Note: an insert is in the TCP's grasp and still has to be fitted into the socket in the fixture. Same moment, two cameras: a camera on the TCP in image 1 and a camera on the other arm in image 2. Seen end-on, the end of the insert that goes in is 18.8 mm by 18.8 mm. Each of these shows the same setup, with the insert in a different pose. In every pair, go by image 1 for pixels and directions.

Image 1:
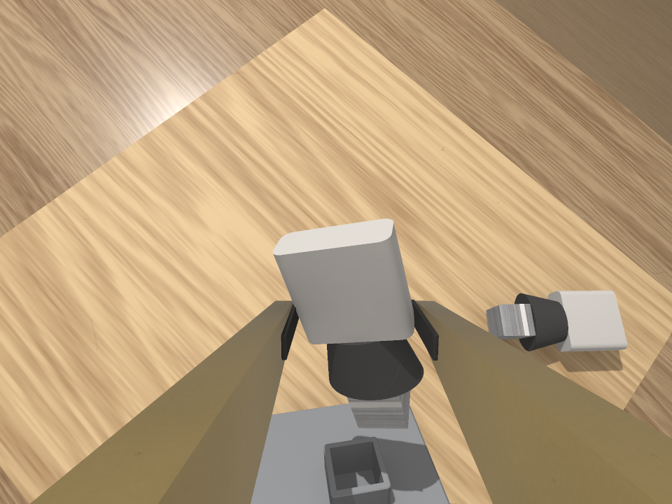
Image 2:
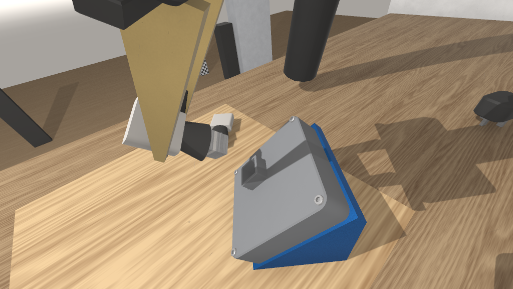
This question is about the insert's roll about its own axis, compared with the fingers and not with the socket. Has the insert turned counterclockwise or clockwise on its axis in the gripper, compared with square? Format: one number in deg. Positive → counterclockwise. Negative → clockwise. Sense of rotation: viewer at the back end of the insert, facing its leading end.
-12
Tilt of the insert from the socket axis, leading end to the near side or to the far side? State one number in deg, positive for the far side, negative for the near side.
4
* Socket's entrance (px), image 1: (355, 464)

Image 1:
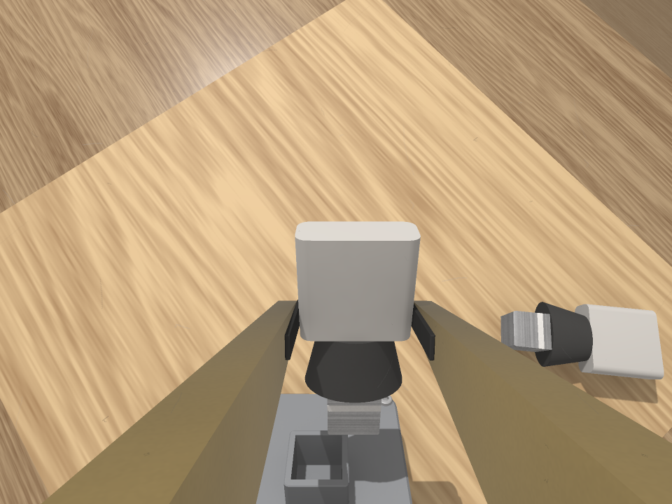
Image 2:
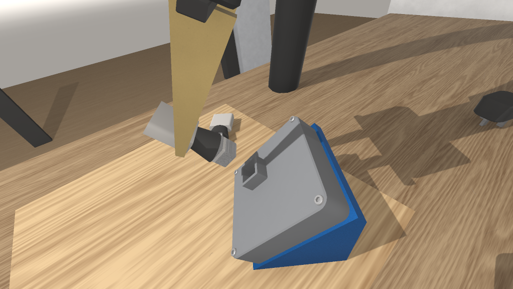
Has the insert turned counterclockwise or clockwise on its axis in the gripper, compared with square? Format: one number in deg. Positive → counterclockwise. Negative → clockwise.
0
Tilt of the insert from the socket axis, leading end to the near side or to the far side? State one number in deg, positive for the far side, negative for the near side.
0
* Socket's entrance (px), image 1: (317, 456)

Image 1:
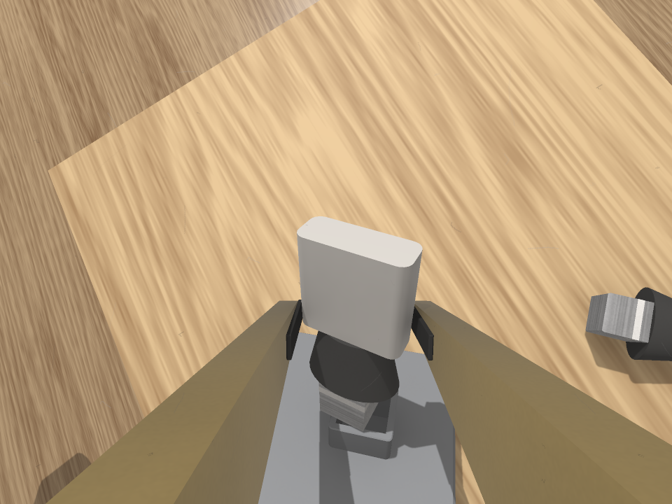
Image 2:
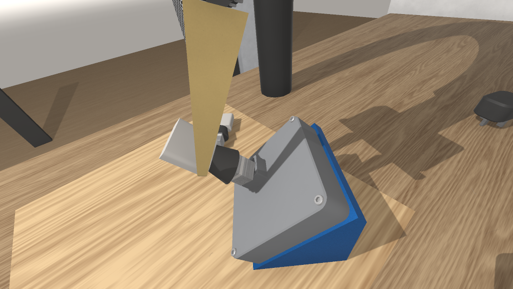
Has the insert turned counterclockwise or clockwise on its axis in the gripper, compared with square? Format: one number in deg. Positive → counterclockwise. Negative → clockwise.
-29
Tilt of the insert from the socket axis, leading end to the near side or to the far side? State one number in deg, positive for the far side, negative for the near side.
0
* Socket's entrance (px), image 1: (364, 406)

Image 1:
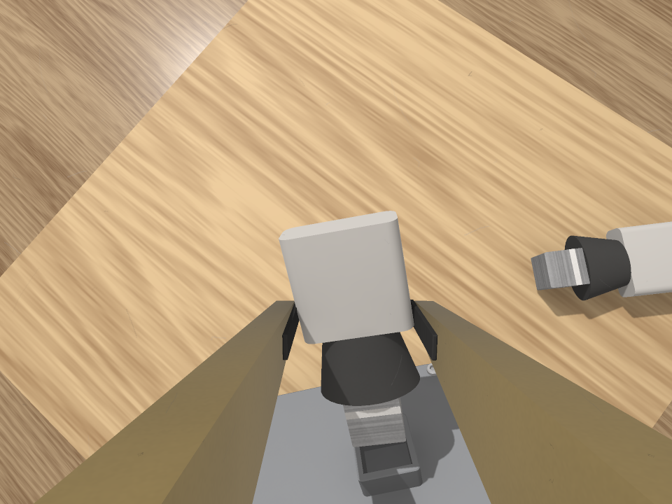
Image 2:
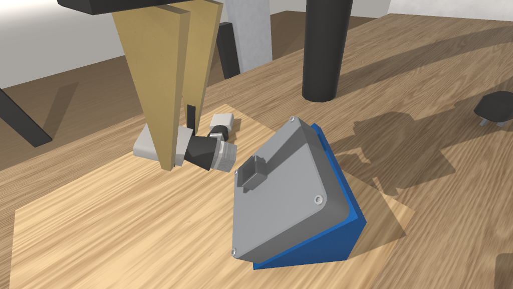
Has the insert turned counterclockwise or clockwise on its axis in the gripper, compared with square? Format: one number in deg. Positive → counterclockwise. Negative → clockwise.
-3
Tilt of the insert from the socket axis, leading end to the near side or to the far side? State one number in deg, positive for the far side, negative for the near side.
-16
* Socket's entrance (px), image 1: (383, 445)

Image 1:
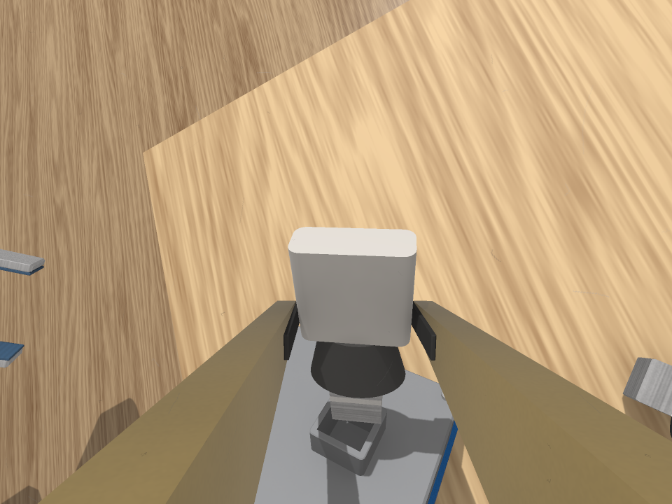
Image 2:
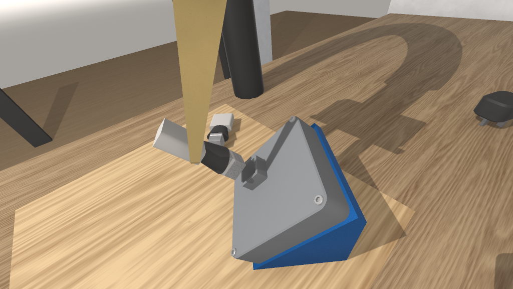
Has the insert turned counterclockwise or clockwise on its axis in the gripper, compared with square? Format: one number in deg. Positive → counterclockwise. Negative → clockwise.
-8
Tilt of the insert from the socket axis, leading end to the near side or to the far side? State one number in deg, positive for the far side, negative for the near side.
0
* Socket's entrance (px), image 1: (349, 420)

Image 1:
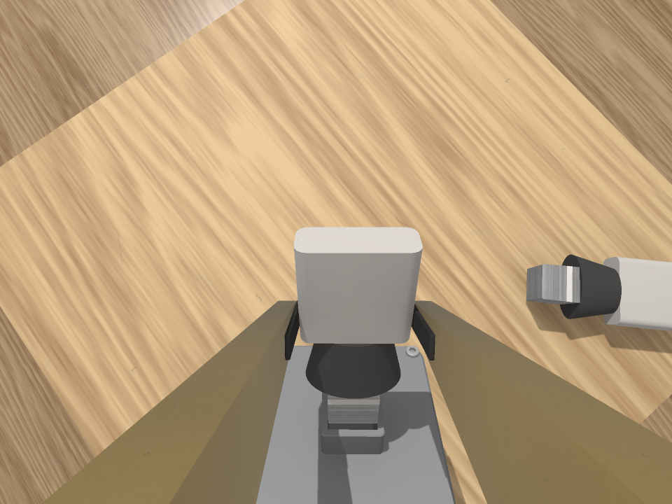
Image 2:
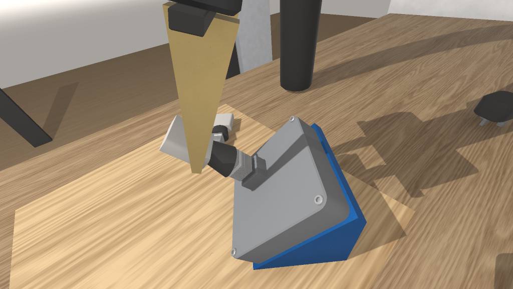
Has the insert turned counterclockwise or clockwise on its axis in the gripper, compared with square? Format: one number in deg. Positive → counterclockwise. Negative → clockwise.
0
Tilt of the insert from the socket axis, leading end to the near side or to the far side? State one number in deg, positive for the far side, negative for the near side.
0
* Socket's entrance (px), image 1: (351, 407)
